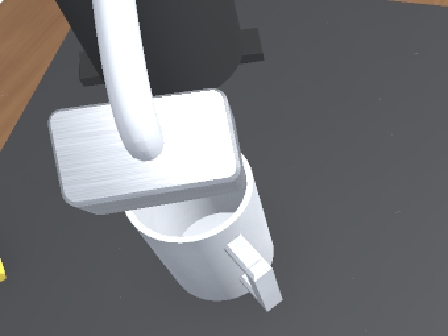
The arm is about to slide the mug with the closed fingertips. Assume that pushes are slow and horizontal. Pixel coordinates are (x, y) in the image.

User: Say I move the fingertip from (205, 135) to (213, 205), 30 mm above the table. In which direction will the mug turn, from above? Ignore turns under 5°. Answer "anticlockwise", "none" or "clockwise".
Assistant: none
